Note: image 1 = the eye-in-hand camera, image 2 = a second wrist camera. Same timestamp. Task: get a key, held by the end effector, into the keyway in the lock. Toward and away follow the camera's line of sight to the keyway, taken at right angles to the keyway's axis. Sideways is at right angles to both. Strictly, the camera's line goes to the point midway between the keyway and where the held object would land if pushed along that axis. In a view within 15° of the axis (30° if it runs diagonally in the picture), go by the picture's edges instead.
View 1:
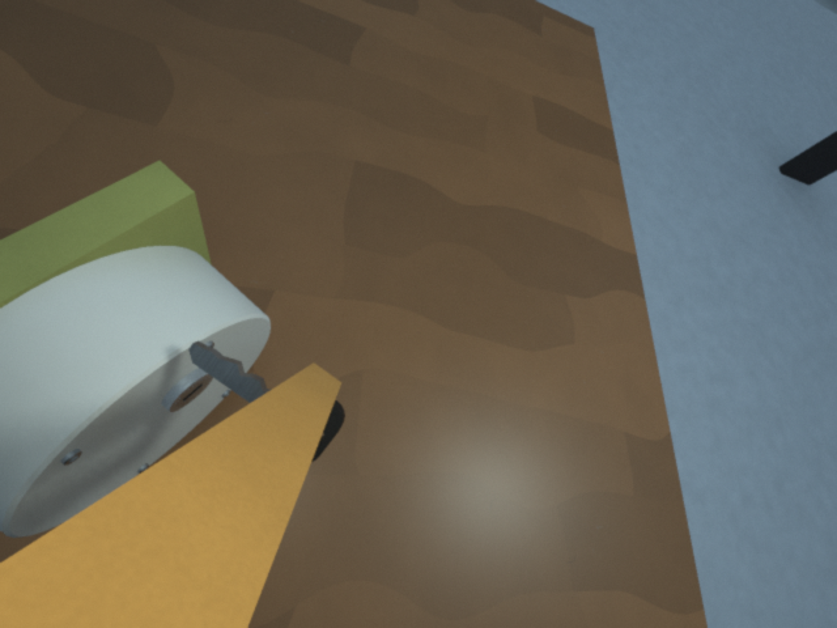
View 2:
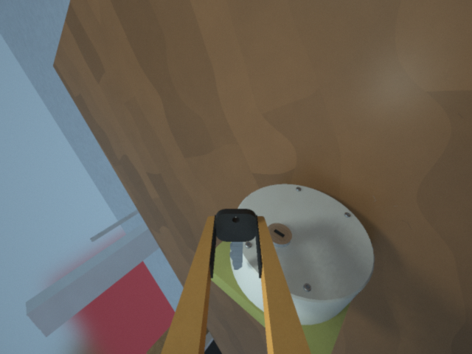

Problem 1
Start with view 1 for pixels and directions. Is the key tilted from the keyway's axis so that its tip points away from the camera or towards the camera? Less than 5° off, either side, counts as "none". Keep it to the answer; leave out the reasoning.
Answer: none

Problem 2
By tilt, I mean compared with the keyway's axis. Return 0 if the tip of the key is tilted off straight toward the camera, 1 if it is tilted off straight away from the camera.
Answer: 0

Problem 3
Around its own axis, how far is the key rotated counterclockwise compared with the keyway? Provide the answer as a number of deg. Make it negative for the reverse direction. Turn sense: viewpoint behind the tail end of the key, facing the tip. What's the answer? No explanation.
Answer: 38

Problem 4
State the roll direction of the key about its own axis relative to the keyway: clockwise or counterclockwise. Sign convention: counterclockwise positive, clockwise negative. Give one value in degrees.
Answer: 38

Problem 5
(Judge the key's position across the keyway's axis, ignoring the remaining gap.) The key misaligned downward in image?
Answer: No

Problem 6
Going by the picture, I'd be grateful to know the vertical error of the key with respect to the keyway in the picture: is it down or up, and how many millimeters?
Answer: Up, 10.3 mm

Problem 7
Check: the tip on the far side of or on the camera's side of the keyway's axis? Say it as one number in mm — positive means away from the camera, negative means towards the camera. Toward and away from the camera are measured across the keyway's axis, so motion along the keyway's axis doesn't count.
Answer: -41.2

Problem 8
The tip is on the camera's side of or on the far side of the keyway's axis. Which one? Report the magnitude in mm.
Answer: Camera's side, 41.2 mm

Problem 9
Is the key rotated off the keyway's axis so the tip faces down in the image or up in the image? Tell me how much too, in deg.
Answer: Down, 7°

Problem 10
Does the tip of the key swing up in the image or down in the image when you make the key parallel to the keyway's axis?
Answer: Up
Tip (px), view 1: (193, 344)
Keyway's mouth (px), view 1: (192, 392)
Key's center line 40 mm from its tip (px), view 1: (307, 425)
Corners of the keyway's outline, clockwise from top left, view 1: (182, 399), (201, 383), (202, 385), (183, 401)
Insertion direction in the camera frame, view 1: [-0.74, -0.67, 0.00]
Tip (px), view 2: (236, 267)
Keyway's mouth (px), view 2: (279, 233)
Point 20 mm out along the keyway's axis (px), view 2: (285, 215)
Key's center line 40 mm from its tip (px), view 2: (236, 222)
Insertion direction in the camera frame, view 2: [-0.08, 0.76, 0.64]
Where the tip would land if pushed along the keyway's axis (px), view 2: (235, 268)
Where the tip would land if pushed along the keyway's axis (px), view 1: (192, 344)

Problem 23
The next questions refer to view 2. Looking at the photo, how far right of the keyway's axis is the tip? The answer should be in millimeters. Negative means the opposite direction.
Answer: -22.0

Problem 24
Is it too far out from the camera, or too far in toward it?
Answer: Too far in toward the camera, 36.4 mm.
